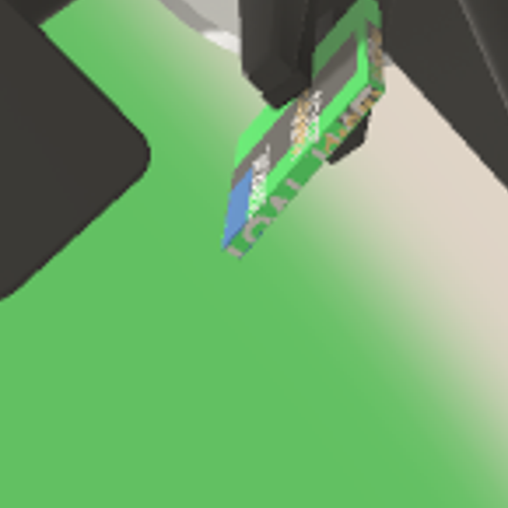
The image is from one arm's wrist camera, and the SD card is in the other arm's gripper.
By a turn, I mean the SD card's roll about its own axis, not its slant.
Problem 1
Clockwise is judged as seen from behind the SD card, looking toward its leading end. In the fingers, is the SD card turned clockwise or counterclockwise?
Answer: clockwise

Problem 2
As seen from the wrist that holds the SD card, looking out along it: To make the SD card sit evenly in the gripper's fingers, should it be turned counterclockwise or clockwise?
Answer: counterclockwise
